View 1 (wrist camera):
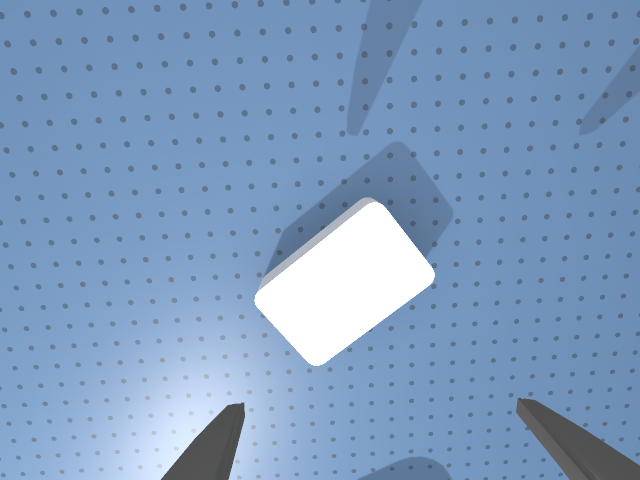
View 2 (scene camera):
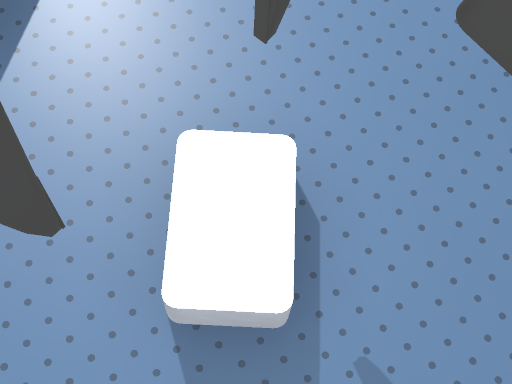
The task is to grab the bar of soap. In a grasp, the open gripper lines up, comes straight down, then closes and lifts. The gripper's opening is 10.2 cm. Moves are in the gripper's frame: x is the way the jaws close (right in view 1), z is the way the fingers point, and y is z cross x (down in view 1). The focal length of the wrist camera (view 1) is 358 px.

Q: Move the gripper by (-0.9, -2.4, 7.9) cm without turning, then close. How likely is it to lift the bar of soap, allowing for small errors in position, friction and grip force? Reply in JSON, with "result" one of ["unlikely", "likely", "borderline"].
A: {"result": "likely"}

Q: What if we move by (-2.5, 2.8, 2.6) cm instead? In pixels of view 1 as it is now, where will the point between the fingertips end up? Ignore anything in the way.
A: (315, 423)

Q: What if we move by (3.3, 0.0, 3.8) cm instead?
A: (435, 352)

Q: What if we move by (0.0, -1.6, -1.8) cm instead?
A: (394, 400)
